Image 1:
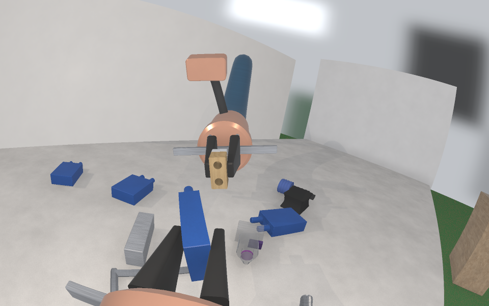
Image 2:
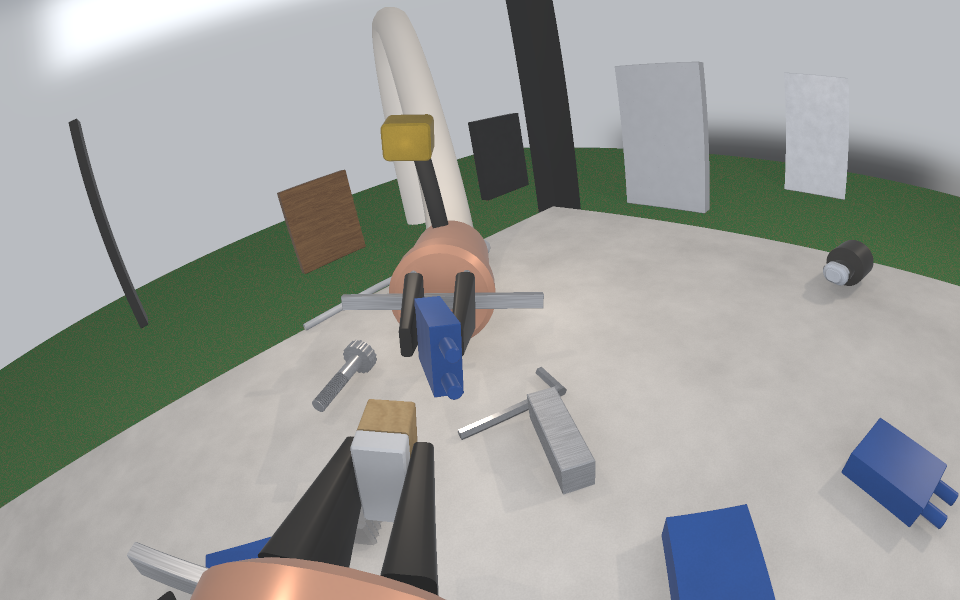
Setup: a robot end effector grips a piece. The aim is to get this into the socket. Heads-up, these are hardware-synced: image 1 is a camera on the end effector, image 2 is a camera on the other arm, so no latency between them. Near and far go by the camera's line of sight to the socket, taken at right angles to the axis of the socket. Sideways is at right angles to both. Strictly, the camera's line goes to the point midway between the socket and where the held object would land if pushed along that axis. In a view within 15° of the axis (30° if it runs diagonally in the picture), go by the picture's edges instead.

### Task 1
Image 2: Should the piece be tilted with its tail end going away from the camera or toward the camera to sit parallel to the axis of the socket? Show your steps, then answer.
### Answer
Leading end at [454, 375]
50 mm back along its center line: [433, 335]
If it were straight, that would be at [459, 325]
The difference has a component of 13.6 px away from the camera
At about 1.67 px/mm, that's 13.6 / 1.67 = 8.1 mm
Its tail end leans asin(8.1 / 50) = 9° that way, so its leading end points toward the camera
=> Toward
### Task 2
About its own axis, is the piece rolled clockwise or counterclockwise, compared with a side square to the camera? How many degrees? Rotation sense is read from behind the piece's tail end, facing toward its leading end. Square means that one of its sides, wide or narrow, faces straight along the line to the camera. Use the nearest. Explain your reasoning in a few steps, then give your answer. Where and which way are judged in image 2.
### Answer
Across its leading end, its midline runs from [446, 376] to [462, 374]
Square to the camera, that would run from [447, 379] to [461, 371]
So it's rolled about 22° counterclockwise
=> Counterclockwise, 22 degrees
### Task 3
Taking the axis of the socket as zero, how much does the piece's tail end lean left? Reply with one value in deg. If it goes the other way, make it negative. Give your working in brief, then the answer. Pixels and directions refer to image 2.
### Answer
Leading end at [454, 375]
50 mm back along its center line: [433, 335]
If it were straight, that would be at [459, 325]
The difference has a component of 23.7 px left
At about 1.87 px/mm, that's 23.7 / 1.87 = 12.7 mm
Its tail end leans asin(12.7 / 50) = 15° that way, so its leading end points right
=> 15
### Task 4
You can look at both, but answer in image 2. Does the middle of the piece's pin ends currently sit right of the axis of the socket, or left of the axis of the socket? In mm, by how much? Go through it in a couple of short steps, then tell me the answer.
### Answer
Leading end at [454, 375], socket at [394, 439]
Gap along the axis ≈ 44.0 mm
Pushed straight in, it lands at [447, 442]
Its miss has a component of 53.1 px right
Scale that way ≈ 2.92 px/mm
Offset = 53.1 / 2.92 = 18.2 mm
=> Right, 18.2 mm
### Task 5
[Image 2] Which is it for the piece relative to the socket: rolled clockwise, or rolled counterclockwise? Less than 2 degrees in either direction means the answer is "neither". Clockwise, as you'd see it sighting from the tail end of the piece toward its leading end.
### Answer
Clockwise
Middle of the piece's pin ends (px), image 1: [189, 198]
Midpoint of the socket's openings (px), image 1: [218, 173]
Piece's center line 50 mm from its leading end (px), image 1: [196, 247]
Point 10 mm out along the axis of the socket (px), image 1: [217, 178]
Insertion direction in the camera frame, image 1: [-0.01, -0.35, 0.94]
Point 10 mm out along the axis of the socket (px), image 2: [399, 421]
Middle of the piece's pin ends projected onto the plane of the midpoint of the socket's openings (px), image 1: [199, 174]
